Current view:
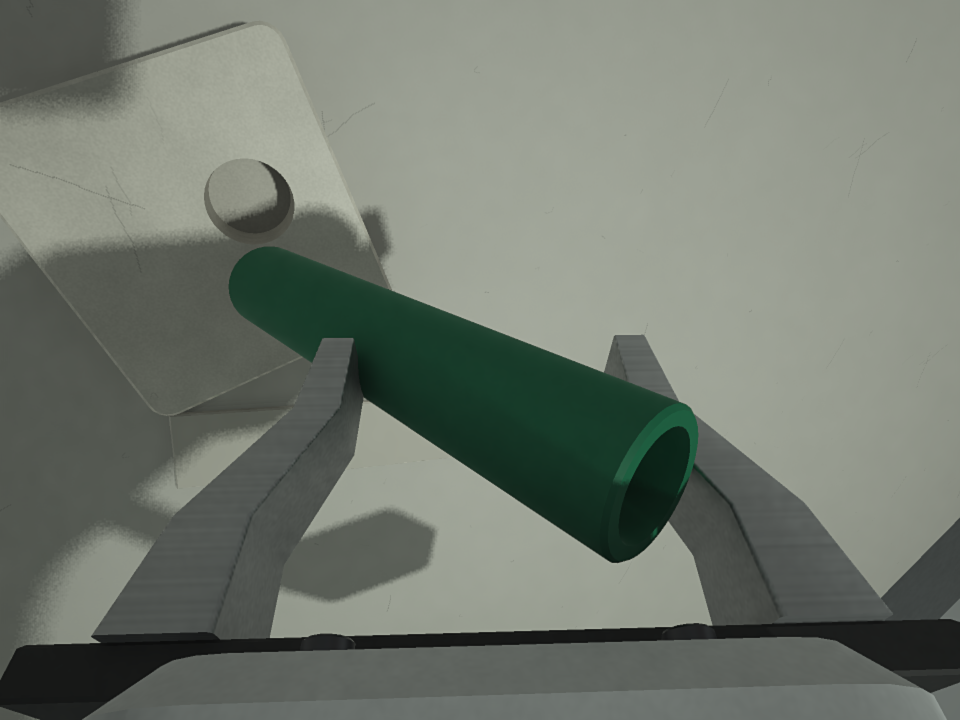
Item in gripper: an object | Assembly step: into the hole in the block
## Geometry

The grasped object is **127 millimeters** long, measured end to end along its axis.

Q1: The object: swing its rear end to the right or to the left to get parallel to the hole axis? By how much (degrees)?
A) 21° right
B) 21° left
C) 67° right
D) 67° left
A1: B
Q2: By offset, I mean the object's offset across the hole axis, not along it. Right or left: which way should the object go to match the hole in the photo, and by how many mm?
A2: Left, 1.8 mm
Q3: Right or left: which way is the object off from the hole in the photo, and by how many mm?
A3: Right, 1.8 mm
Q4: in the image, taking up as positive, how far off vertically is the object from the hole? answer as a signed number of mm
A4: -22.1 mm
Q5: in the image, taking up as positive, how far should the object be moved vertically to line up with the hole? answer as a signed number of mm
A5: +22.1 mm
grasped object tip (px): (270, 286)
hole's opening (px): (250, 202)
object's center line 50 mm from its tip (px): (358, 332)
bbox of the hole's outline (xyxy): [204, 158, 294, 244]
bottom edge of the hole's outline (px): (257, 244)
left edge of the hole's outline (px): (204, 204)
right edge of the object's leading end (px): (307, 279)
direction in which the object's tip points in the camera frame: [-0.68, -0.31, 0.67]
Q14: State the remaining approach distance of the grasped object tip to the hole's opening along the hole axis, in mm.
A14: Can't tell exactly from nearly end-on: probably 4 to 23 mm. A side view would help.
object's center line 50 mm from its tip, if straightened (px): (277, 347)
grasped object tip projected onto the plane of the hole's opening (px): (268, 273)
